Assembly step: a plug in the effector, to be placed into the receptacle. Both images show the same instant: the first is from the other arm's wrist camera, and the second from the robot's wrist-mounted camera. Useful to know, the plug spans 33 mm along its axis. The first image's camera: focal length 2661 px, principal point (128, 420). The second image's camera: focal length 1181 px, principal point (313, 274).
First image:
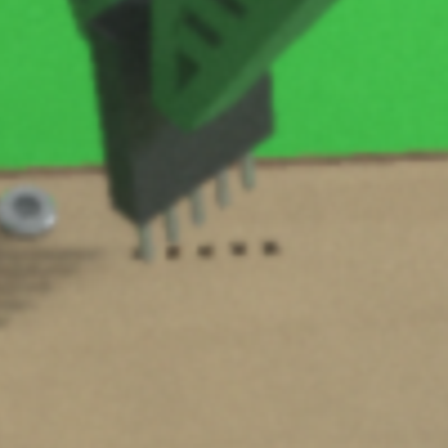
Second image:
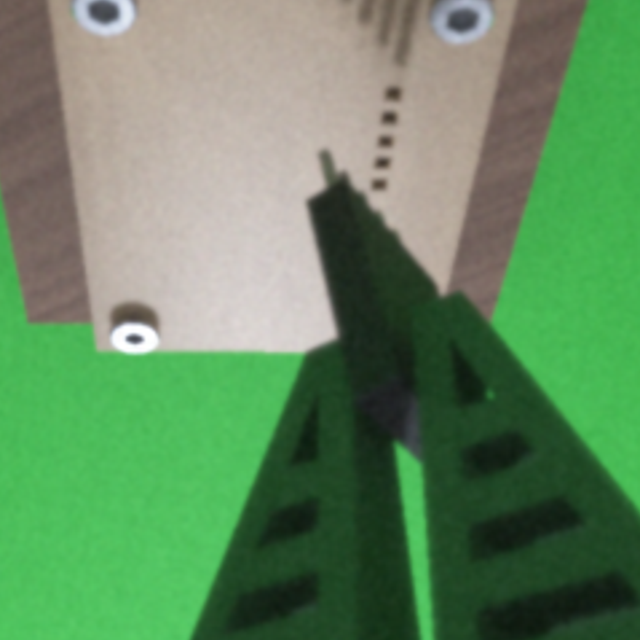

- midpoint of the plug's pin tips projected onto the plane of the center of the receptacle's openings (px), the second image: (354, 128)
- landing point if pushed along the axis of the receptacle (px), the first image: (191, 279)
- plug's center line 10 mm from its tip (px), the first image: (191, 153)
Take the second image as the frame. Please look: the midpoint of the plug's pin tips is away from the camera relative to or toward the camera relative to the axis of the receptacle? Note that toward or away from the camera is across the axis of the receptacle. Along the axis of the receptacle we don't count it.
toward
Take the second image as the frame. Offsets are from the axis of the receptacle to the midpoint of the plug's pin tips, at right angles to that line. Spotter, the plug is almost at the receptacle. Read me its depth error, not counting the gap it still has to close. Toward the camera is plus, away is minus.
+3 mm
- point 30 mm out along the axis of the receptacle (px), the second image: (410, 366)
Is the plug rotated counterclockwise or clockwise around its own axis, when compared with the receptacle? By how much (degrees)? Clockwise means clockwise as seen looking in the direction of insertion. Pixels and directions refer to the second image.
counterclockwise, 36°
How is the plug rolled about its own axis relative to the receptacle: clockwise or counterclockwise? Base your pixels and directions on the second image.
counterclockwise
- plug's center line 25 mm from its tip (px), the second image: (411, 373)
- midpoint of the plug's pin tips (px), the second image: (359, 194)
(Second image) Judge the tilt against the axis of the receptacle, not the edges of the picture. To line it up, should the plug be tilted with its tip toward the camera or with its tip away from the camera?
Tilt it 7° with its tip toward the camera.
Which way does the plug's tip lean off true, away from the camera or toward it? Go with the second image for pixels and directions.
Away
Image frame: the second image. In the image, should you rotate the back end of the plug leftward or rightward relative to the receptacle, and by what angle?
Leftward, 8°
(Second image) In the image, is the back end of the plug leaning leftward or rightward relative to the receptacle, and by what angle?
Rightward, 8°
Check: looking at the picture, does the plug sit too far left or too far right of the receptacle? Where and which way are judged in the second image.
Too far left
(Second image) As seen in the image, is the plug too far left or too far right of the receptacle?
Too far left
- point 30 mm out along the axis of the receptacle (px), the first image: (230, 63)
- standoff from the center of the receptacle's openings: 10 mm
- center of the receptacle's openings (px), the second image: (386, 141)
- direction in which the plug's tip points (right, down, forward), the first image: [0.09, 0.63, 0.77]
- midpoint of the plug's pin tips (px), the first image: (198, 222)
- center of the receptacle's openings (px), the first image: (205, 250)
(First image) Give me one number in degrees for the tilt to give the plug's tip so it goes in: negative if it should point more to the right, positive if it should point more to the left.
+9°
